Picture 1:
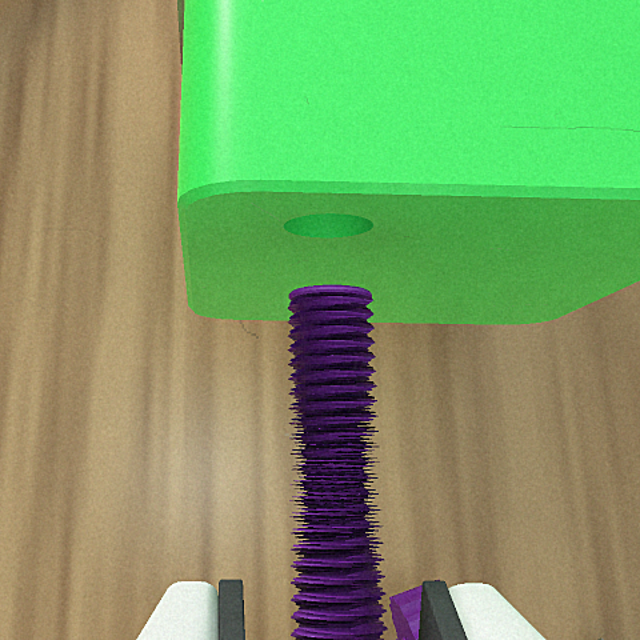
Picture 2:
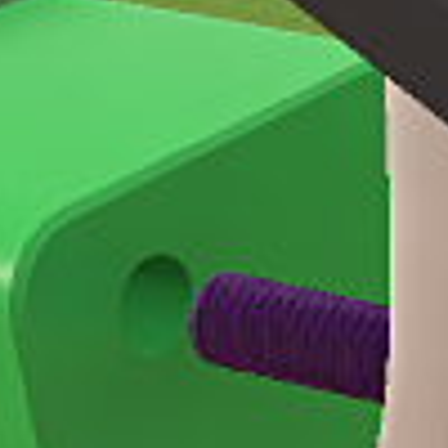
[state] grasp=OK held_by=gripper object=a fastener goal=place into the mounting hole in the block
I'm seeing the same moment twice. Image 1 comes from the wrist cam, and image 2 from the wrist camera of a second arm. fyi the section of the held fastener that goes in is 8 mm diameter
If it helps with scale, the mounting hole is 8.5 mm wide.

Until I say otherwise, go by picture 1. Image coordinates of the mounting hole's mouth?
[328, 226]
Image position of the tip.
[329, 292]
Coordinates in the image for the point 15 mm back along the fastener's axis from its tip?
[334, 464]
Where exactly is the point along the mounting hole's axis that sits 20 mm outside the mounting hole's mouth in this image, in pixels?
[333, 447]
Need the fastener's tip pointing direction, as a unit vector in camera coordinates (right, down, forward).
[0.01, -0.94, 0.34]
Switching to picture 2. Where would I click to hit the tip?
[219, 318]
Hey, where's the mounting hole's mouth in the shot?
[156, 304]
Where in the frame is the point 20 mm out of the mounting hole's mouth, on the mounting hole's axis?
[359, 351]
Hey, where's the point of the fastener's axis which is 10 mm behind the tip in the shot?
[322, 340]
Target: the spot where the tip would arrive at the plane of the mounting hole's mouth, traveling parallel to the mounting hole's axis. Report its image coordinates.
[156, 303]
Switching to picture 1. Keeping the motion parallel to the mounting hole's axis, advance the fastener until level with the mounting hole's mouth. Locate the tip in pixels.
[328, 225]
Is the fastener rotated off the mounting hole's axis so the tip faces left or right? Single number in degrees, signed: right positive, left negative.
0
